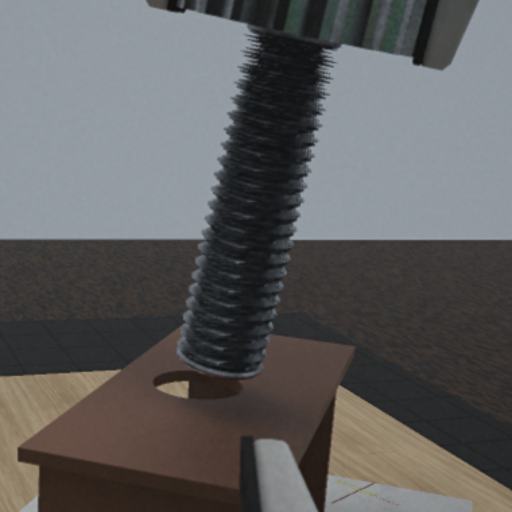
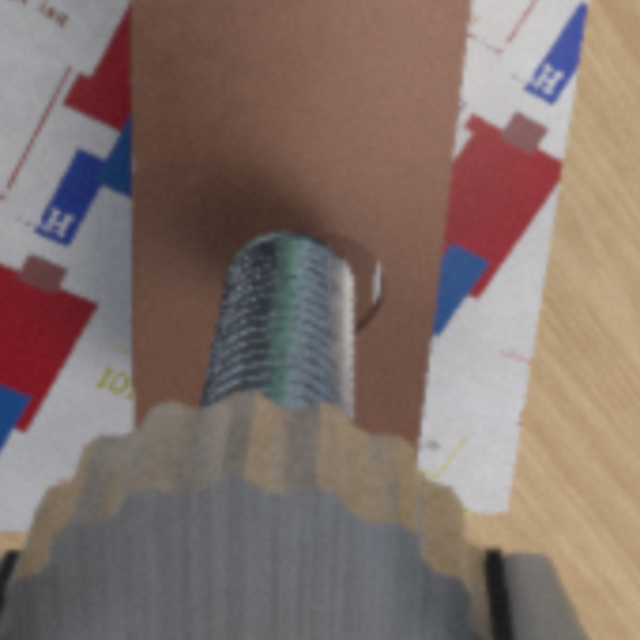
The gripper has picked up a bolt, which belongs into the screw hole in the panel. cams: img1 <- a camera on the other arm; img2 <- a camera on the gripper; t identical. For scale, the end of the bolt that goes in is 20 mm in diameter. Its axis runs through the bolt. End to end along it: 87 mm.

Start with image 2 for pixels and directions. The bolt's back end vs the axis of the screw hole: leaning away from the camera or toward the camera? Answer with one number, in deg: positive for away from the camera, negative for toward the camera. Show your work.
If it were straight, the bolt would be seen about 30° from end-on
It's seen about 26° from end-on
Its back end leans 30 - 26 = 4° toward the camera, so its leading end points away from the camera
=> -4

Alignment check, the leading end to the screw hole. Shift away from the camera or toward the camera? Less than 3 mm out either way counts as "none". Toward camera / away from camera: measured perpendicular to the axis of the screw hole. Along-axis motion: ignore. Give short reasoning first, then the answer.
Image 2: leading end at (290, 287), screw hole at (319, 291)
Image 1: leading end at (218, 362), screw hole at (198, 384)
Let g be the gap along the axis, d the offset away from image 2's camera, and s the offset to the right in image 2
s ≈ -4.3 mm
In image 2 it looks -1.7 mm out along the axis: 0.5 g + 0.86 d + 0.02 s = -1.7
In image 1 it looks 5.1 mm out along the axis: 0.95 g + 0.31 d = 5.1
Solving: g = 7.4 mm, d = -6.2 mm
=> Away

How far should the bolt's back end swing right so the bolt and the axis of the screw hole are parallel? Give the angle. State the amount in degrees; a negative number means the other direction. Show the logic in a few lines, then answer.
Leading end at (290, 287)
50 mm back along its center line: (268, 470)
If it were straight, that would be at (334, 487)
The difference has a component of 59.1 px left
At about 8.38 px/mm, that's 59.1 / 8.38 = 7.1 mm
Its back end leans asin(7.1 / 50) = 8° that way, so its leading end points right
=> 8
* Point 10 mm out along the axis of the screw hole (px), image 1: (200, 342)
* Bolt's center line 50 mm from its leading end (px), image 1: (269, 141)
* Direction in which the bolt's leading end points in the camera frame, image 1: [-0.20, 0.94, 0.28]
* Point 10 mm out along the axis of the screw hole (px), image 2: (327, 323)
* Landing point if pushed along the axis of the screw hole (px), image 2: (285, 264)
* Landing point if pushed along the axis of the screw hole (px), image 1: (216, 394)

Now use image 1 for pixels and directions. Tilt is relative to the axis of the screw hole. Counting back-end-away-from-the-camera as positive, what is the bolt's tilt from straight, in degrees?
-5 degrees

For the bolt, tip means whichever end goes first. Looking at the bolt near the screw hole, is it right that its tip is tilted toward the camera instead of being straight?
No

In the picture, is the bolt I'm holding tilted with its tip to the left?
Yes
